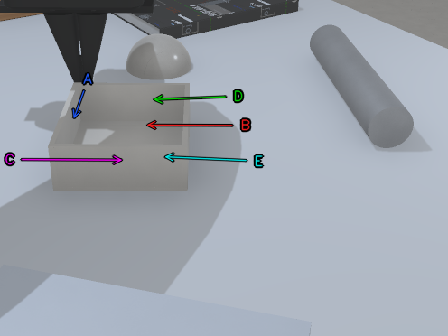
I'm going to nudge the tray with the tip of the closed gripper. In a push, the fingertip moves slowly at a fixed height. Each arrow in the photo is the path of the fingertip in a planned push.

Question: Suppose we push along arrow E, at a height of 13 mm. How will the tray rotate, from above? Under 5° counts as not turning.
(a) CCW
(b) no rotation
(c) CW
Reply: c
